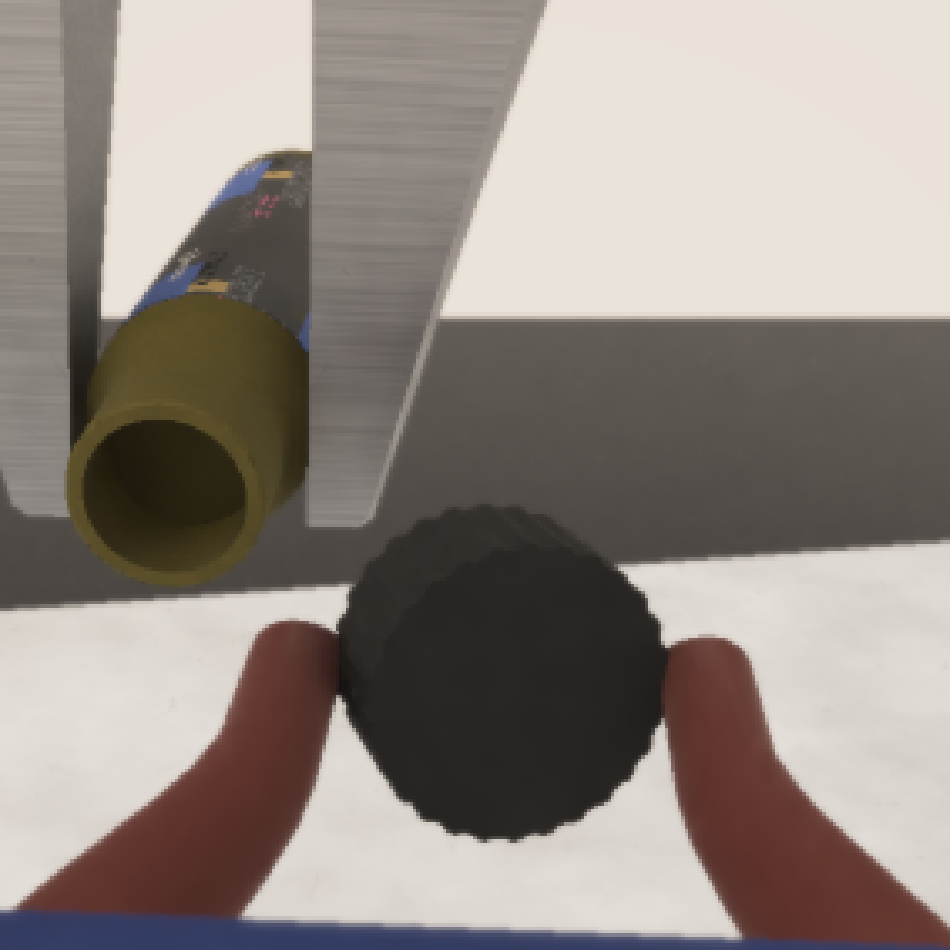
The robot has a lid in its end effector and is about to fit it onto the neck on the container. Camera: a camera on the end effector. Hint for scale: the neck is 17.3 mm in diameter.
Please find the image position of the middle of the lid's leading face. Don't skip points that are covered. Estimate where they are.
[478, 646]
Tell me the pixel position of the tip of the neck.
[164, 497]
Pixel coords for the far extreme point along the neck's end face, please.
[144, 584]
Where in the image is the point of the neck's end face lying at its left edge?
[65, 469]
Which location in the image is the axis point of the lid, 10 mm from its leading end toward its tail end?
[517, 691]
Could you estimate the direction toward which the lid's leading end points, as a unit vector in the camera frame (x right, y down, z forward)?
[-0.31, -0.33, 0.89]
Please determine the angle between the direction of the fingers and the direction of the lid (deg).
19
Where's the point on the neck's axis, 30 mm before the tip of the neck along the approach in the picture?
[84, 656]
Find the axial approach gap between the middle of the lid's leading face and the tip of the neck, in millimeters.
15
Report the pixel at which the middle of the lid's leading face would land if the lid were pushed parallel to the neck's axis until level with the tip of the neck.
[483, 568]
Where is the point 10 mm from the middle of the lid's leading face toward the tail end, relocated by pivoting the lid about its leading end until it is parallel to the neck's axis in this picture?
[474, 706]
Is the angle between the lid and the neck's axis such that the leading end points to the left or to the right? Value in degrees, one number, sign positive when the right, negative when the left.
-16
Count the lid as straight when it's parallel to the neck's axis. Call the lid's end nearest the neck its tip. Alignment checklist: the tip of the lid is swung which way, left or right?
left
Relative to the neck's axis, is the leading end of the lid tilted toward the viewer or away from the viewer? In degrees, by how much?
11 degrees away
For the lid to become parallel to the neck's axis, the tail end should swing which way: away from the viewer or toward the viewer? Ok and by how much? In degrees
11 degrees away
